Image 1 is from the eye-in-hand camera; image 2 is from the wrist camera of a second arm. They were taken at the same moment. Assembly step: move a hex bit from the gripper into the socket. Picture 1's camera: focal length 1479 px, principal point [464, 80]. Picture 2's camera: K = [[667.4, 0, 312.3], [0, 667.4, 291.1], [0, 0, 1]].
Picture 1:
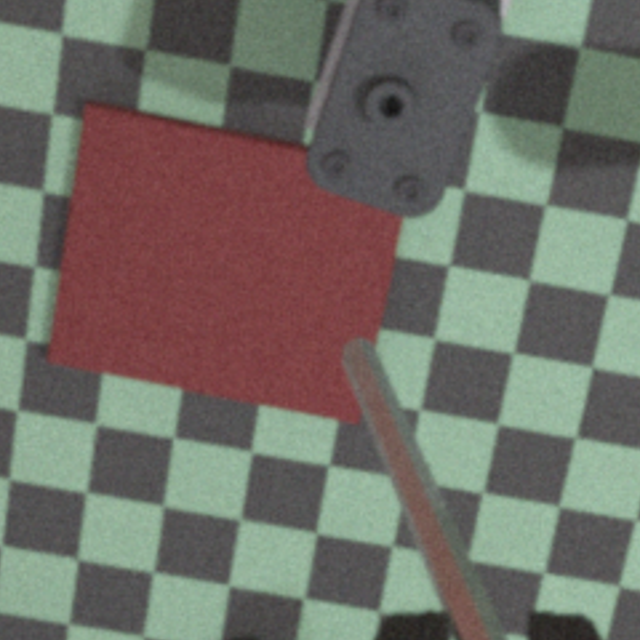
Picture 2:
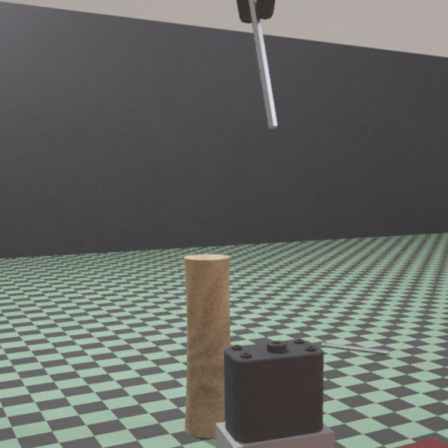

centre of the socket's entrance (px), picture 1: [390, 106]
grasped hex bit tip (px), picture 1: [357, 351]
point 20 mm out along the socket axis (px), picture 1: [381, 146]
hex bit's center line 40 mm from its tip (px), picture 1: [457, 586]
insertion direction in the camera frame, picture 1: [0.02, -0.27, 0.96]
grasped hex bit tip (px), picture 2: [273, 127]
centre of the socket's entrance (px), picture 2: [276, 342]
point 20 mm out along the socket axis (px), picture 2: [276, 295]
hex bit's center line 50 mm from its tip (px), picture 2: [253, 5]
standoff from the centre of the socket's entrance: 86.8 mm
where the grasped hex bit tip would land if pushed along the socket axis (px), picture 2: [273, 341]
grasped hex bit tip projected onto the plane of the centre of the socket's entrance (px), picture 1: [404, 108]
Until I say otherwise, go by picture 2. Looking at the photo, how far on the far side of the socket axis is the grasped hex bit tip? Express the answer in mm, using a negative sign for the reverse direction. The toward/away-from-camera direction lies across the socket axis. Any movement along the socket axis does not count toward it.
1.9
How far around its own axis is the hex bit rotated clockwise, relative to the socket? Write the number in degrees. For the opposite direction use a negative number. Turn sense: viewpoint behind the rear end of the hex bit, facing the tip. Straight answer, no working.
-20
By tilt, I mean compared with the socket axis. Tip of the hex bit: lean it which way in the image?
Left
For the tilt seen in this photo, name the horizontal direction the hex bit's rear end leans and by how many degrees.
Left, 9°
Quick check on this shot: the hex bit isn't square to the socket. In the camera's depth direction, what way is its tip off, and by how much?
Toward the camera, 14°
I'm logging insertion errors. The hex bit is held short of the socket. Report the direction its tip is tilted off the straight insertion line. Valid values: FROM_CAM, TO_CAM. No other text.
TO_CAM
